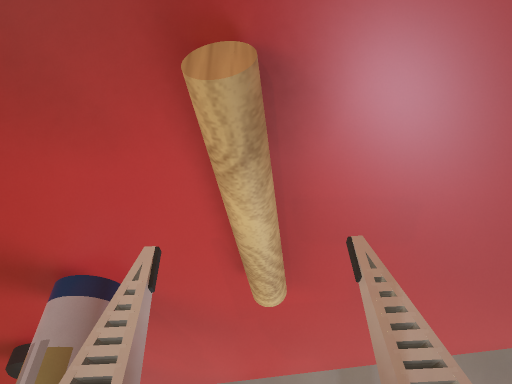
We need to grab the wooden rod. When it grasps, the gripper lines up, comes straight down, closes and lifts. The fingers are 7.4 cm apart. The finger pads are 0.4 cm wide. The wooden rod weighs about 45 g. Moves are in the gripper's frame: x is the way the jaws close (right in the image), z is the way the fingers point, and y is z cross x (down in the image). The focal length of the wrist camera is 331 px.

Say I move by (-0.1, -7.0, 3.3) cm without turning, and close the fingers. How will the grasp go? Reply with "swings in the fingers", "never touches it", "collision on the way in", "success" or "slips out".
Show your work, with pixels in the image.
Open fingertips: (116, 33) and (358, 20)
Their height above the table: 0.6 cm
Way in: clear.
Between the pads: nothing. They close 0.4 cm to the side of it.
Answer: never touches it
